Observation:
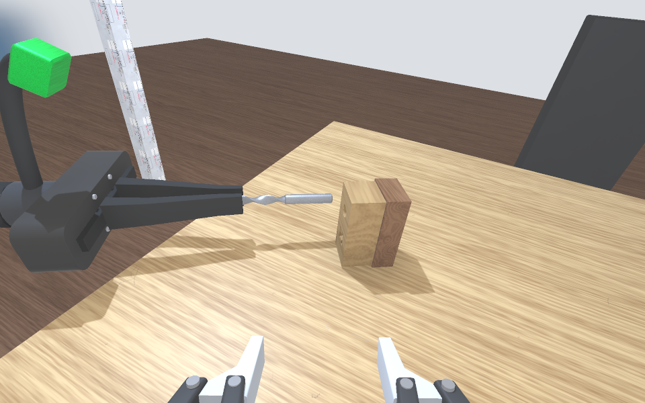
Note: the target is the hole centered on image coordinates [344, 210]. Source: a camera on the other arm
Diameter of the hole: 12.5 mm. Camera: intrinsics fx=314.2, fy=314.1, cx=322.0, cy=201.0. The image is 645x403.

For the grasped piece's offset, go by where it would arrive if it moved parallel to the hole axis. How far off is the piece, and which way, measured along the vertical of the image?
13.0 mm toward the top

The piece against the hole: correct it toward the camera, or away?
toward the camera
